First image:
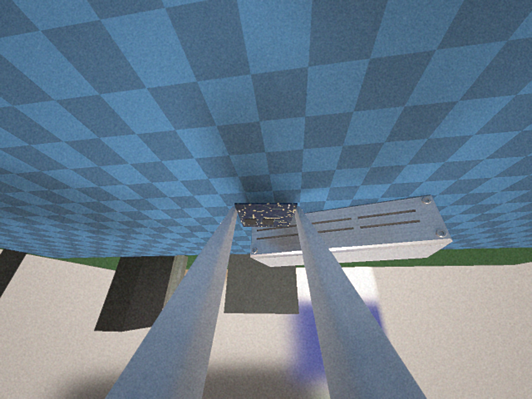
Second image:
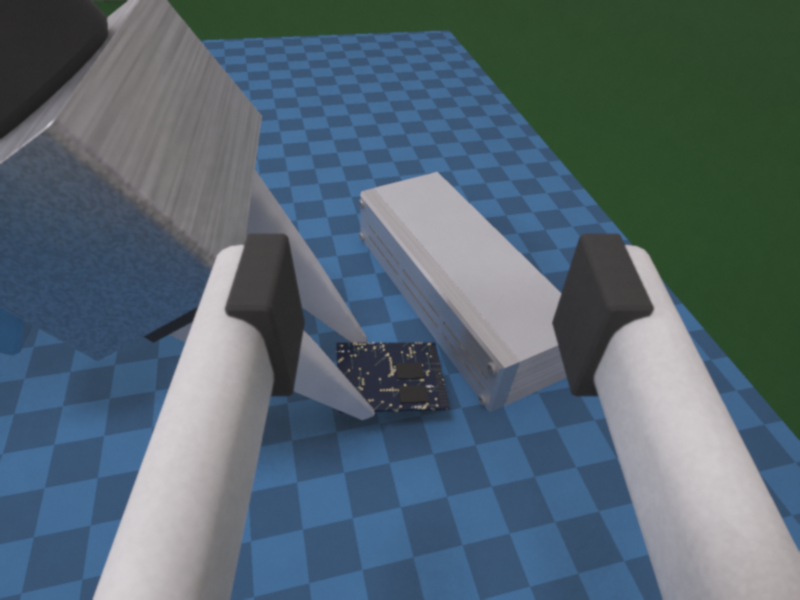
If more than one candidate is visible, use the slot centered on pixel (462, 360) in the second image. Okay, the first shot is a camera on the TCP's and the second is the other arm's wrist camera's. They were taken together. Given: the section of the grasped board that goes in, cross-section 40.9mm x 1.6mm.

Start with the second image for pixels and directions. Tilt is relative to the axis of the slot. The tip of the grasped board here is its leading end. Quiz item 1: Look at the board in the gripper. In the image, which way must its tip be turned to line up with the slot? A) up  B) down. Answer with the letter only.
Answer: A
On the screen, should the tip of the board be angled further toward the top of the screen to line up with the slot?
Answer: Yes
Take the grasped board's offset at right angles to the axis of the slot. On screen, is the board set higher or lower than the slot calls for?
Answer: lower
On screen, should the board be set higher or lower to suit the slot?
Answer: higher
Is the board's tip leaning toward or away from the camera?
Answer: It's leaning toward the camera.
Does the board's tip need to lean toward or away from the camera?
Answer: It needs to lean away from the camera.
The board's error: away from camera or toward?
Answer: Toward the camera.
